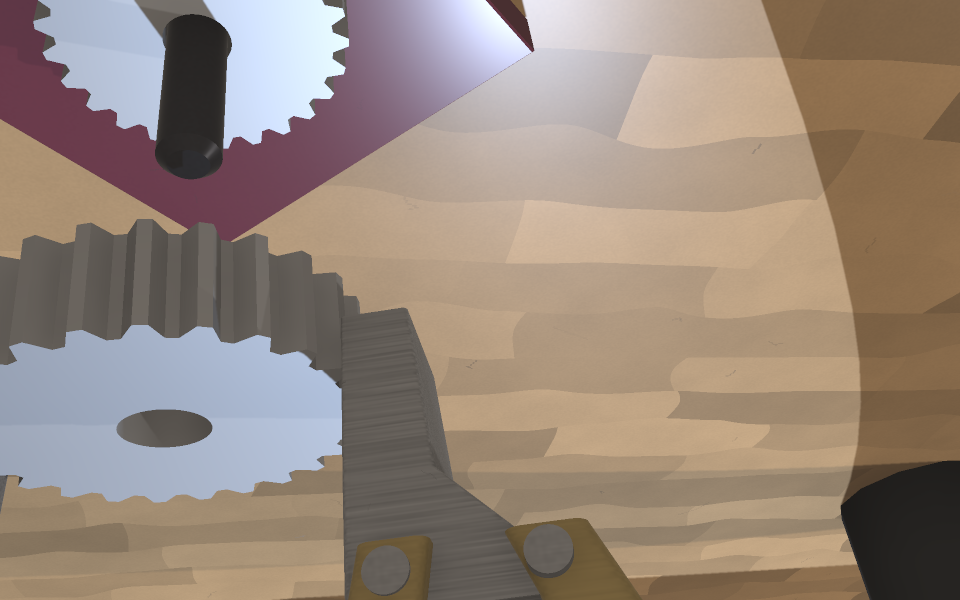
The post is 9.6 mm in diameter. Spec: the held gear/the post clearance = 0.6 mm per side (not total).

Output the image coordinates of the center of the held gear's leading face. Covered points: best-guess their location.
[168, 335]

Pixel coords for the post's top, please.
[188, 164]

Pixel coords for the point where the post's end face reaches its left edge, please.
[166, 162]

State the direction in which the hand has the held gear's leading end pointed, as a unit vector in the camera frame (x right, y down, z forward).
[-0.14, -0.85, 0.51]

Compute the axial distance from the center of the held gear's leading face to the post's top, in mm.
31.1 mm

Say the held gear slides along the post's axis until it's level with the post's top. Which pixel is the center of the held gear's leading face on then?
[182, 156]

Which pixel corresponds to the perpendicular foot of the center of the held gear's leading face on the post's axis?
[175, 343]

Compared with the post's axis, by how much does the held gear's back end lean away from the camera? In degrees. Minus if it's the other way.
4

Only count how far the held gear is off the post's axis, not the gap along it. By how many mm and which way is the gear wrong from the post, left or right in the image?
1.0 mm left

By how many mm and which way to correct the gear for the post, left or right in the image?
1.0 mm right

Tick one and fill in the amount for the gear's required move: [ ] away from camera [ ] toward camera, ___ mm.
Away from camera, 1.7 mm

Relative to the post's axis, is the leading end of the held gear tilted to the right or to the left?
left

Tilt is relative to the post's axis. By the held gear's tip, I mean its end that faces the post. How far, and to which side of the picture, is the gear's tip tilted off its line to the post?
2° to the left

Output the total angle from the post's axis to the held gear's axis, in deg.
4 degrees

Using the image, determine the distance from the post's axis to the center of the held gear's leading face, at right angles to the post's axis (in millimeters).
1.9 mm
